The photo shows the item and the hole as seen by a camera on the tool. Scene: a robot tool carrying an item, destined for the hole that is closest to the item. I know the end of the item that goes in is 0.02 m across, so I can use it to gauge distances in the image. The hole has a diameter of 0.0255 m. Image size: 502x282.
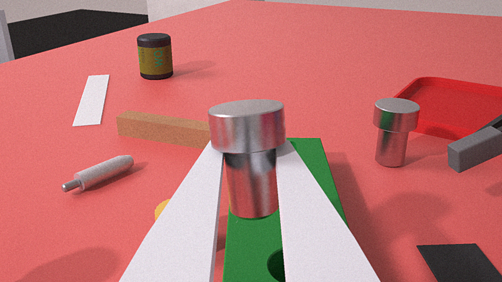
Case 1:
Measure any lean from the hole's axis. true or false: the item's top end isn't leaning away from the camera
false
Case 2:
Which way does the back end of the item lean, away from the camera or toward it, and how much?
Away from the camera, 8.4 degrees.
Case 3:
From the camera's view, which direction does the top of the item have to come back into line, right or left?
Right
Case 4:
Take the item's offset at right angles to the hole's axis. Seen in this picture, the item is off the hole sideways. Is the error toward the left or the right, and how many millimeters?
Toward the left, 18.6 mm
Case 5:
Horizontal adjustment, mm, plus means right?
18.6 mm
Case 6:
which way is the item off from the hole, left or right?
left
